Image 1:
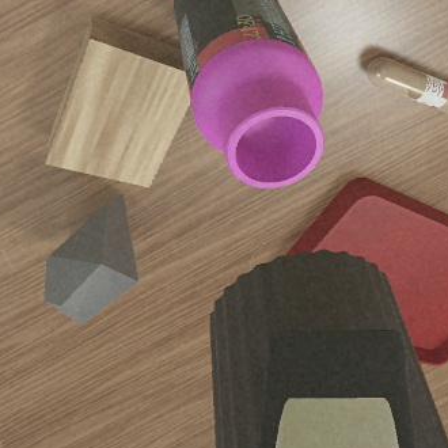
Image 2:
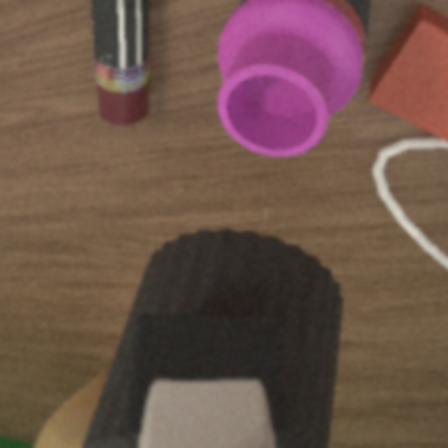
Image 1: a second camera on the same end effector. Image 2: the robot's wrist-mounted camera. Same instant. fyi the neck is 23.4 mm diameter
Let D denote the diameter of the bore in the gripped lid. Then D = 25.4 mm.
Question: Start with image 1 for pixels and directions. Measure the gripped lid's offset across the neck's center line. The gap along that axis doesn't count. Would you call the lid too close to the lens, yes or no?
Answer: Yes
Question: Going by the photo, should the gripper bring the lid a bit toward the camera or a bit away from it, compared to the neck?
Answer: A bit away from the camera, 1.2 mm.
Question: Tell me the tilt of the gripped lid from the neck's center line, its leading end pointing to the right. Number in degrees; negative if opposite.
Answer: 4
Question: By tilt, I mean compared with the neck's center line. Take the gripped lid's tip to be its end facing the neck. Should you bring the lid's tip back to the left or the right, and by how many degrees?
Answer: The left, 4°
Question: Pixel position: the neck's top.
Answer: (276, 150)
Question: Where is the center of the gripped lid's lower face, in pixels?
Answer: (303, 312)
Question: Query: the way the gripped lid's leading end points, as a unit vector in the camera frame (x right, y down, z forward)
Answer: [-0.21, -0.62, 0.75]
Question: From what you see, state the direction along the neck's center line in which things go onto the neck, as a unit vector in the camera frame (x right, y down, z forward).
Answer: [-0.29, -0.61, 0.74]
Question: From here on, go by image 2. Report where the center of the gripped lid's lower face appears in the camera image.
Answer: (242, 295)
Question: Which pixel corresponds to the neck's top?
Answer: (271, 114)
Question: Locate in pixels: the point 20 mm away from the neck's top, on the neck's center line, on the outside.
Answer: (248, 179)
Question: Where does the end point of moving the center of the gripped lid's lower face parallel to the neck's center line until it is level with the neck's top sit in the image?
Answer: (295, 120)
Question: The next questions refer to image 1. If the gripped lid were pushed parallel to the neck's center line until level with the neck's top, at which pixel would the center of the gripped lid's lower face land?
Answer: (254, 153)
